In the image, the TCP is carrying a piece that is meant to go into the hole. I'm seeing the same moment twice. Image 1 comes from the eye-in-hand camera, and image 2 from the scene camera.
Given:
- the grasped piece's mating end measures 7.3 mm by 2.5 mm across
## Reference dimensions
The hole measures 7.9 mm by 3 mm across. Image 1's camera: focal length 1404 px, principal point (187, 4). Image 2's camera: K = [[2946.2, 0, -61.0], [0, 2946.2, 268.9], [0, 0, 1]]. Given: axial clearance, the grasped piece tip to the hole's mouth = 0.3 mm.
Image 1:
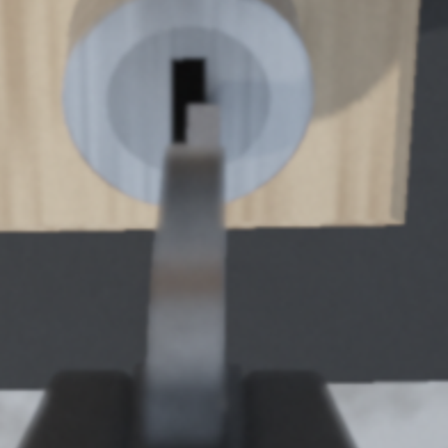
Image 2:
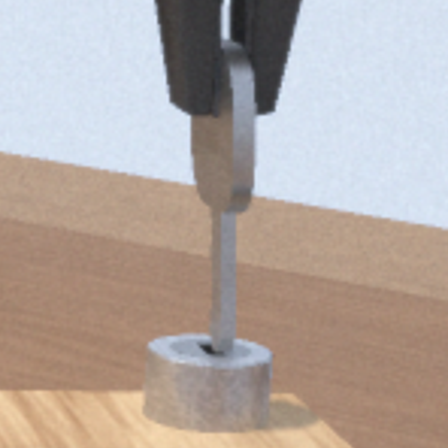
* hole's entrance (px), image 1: (188, 101)
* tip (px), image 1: (205, 129)
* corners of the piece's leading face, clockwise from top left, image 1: (190, 117), (220, 117), (220, 142), (190, 142)
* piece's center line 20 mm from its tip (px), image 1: (199, 256)
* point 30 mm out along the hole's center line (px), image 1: (205, 319)
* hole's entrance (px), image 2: (210, 349)
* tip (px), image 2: (222, 351)
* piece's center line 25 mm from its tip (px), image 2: (222, 198)
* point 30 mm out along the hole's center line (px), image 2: (223, 167)
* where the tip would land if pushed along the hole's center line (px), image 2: (222, 353)
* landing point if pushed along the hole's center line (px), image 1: (205, 128)
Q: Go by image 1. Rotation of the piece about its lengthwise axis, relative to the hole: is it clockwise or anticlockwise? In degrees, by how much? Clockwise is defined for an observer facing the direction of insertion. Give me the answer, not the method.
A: 0.0°
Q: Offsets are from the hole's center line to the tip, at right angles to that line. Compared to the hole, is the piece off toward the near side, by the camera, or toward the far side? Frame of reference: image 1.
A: Toward the far side, 2.6 mm.
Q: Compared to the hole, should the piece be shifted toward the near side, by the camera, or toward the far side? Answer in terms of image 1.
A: Toward the near side, 2.6 mm.
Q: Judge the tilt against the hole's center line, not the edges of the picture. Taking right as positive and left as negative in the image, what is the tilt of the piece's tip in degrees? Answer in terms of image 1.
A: 3.6°
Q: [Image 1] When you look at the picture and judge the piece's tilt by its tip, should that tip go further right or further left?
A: The tip should go further left.
